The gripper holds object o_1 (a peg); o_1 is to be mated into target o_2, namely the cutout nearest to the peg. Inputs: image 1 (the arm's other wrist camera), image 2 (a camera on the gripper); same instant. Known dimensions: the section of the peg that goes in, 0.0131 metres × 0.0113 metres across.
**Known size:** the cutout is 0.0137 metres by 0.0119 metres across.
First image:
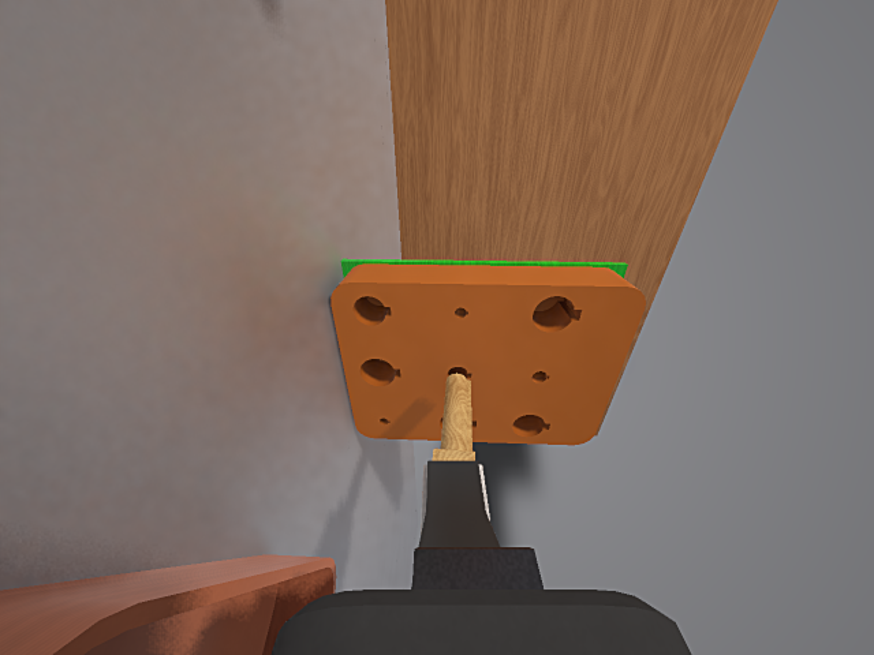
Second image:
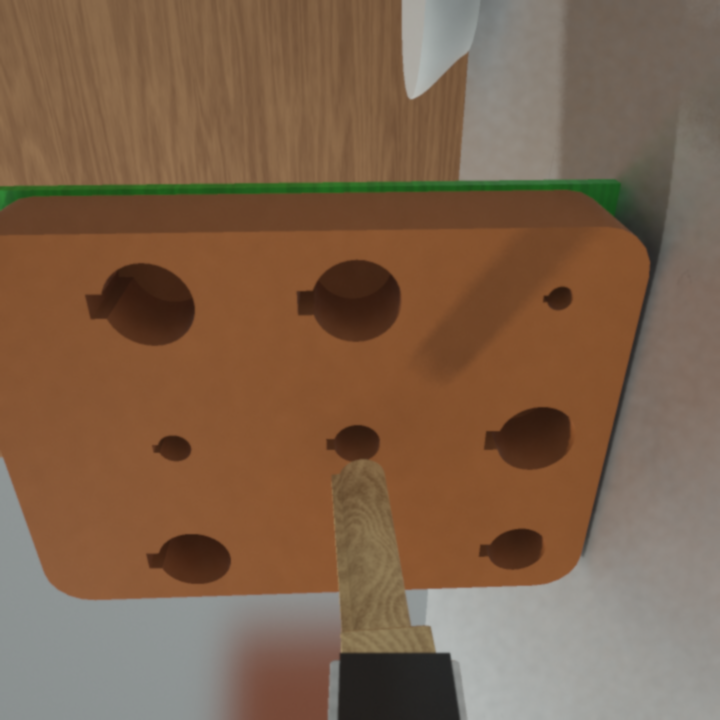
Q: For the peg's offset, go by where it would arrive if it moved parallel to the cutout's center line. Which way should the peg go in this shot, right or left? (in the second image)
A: It should go left.
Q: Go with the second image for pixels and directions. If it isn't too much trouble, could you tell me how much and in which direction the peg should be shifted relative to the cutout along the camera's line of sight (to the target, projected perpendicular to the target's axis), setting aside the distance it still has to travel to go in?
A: 3.1 mm toward the camera
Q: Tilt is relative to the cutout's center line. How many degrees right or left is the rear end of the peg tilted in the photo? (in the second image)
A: 2° right.
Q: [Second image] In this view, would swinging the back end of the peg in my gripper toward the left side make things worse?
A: No
